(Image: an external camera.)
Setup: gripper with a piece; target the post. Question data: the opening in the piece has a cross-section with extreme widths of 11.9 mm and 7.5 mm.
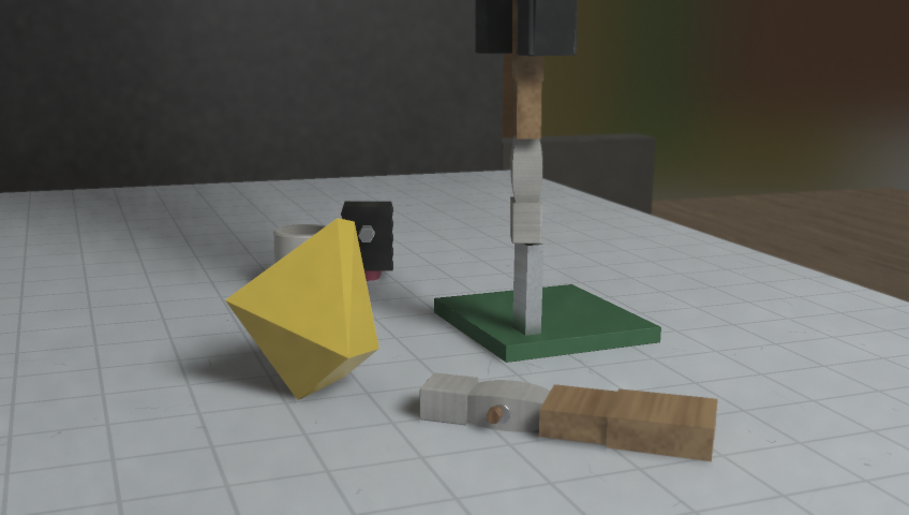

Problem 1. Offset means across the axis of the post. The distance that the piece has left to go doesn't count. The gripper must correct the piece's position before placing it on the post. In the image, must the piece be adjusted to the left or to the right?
To the right
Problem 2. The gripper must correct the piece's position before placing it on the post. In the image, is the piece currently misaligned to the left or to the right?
To the left
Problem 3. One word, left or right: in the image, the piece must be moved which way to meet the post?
right
